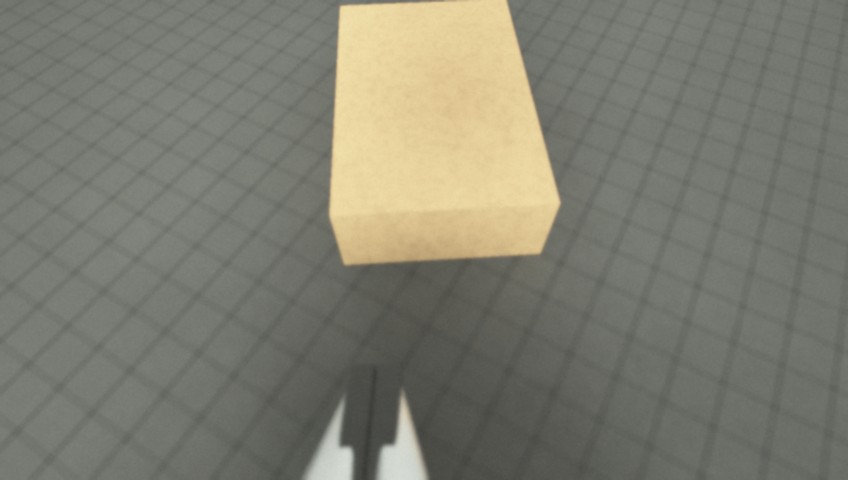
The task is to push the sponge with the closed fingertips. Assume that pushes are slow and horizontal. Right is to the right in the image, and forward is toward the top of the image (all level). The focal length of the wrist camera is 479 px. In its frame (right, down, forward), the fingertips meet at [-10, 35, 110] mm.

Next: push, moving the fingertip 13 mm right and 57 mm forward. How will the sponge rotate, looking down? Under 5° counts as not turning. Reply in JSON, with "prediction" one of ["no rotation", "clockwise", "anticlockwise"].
{"prediction": "no rotation"}
